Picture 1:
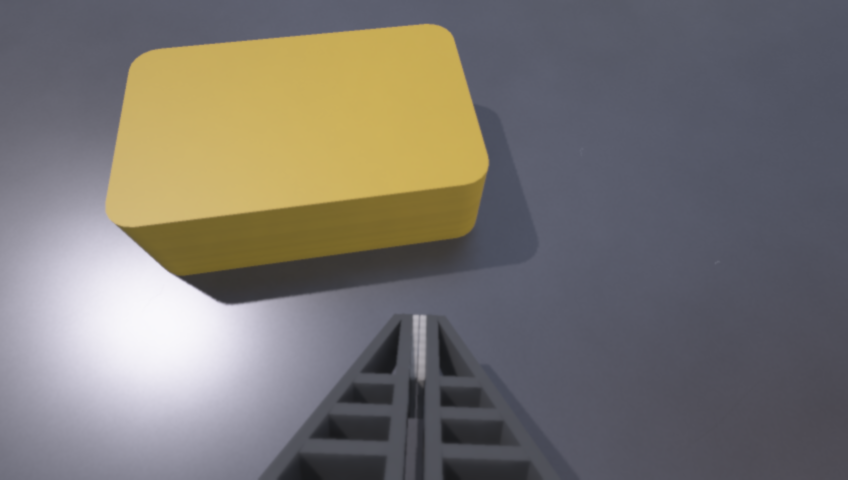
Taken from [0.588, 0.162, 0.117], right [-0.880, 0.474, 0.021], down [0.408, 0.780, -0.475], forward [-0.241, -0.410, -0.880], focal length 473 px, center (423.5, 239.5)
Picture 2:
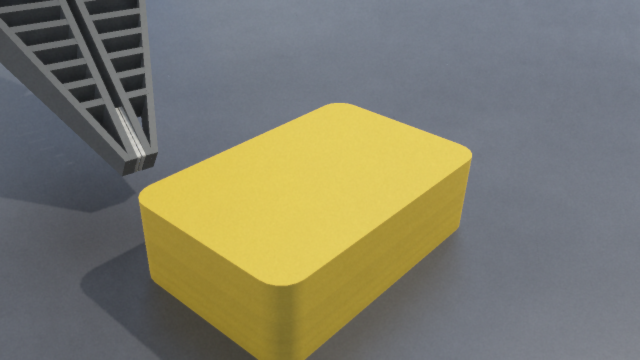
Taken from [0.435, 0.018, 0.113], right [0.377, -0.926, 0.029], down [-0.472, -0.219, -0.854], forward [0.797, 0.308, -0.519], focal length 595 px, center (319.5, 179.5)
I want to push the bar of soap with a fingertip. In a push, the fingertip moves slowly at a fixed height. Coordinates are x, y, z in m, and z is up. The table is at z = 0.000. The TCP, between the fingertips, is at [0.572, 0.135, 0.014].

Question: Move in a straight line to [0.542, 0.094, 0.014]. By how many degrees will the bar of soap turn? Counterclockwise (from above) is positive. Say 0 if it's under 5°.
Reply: 21
